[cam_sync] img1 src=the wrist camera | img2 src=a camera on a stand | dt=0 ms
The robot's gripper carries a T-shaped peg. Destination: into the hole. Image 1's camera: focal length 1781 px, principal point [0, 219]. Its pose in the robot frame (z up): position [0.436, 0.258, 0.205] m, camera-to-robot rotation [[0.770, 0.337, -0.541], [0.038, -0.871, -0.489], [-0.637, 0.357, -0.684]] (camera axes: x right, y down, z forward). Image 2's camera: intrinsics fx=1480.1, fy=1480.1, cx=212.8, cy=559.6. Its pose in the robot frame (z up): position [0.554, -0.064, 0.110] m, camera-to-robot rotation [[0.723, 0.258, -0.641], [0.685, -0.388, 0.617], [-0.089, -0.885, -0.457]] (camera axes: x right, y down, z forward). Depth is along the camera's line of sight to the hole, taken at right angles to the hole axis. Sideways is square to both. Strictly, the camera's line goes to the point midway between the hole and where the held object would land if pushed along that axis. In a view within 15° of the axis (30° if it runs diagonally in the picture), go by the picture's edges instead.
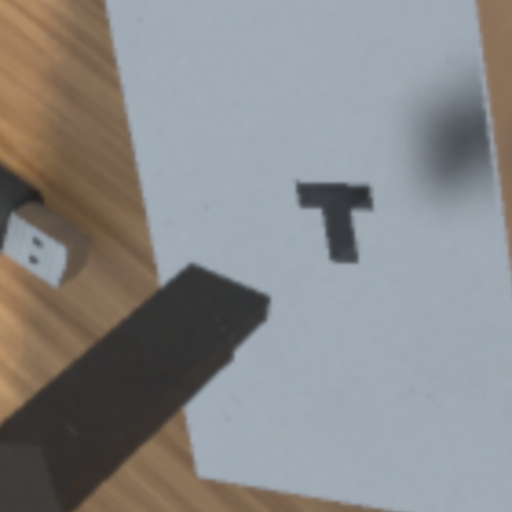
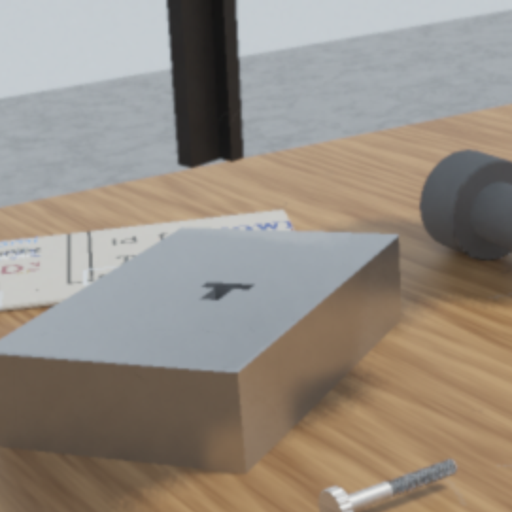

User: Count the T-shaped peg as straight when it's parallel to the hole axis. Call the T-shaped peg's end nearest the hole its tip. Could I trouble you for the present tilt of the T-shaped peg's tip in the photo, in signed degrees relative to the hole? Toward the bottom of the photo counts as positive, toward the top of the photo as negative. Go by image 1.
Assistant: -4°
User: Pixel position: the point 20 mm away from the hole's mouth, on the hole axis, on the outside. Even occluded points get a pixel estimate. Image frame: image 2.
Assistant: [211, 194]
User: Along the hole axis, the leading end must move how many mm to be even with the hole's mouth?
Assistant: 27.0 mm
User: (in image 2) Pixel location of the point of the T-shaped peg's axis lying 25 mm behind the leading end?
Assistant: [197, 28]
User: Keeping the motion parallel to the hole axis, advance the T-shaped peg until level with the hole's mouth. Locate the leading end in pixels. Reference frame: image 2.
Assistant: [217, 293]
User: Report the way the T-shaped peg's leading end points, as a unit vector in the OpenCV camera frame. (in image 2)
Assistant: [0.06, 0.85, 0.52]
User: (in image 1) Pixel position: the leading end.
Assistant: [225, 315]
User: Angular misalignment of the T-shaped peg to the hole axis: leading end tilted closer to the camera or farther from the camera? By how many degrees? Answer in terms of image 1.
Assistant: Farther, 1 degree
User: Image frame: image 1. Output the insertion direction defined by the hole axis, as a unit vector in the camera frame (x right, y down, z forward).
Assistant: [0.64, -0.36, 0.68]
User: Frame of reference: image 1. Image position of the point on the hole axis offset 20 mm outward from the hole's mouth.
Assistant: [255, 282]
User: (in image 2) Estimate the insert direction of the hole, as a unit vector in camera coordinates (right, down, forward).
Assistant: [0.09, 0.88, 0.46]
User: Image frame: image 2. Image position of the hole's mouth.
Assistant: [220, 291]
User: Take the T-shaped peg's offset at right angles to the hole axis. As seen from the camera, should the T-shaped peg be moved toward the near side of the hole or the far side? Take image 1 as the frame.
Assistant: near
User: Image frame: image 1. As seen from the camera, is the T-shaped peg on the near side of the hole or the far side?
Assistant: far
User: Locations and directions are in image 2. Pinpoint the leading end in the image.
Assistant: [205, 160]
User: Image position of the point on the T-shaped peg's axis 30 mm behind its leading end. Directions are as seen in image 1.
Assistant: [88, 440]
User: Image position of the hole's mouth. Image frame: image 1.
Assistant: [338, 223]
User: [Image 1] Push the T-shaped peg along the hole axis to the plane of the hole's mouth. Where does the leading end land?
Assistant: [340, 233]
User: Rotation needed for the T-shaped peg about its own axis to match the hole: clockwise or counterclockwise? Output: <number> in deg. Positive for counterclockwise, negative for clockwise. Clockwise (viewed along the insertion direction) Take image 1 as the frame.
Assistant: +22
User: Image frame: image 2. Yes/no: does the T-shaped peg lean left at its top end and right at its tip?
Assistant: no
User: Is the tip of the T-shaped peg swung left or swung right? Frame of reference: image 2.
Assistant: It's swung left.
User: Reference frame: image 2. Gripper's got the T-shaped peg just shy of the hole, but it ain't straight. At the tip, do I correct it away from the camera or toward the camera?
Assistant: Toward
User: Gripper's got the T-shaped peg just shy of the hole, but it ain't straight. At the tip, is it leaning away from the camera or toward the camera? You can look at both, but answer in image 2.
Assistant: Away
